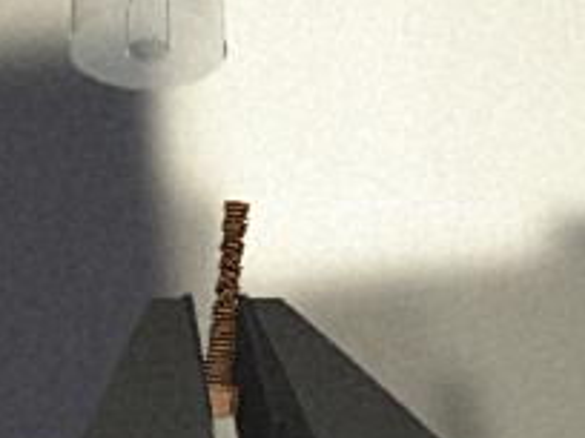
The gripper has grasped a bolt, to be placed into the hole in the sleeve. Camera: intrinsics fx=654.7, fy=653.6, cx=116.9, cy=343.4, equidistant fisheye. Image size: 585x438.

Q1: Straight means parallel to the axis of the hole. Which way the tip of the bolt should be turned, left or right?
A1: It should be turned to the left.
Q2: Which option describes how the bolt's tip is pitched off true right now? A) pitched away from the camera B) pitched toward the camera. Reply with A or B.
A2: B
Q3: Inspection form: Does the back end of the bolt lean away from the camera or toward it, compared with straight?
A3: The back end leans 13.7° away from the camera.
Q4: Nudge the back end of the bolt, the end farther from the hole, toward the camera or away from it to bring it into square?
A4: Toward the camera
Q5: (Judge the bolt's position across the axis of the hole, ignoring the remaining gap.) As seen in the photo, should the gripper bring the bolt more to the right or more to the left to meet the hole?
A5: It should bring it more to the left.
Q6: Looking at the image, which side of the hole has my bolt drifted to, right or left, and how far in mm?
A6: Right, 9.1 mm
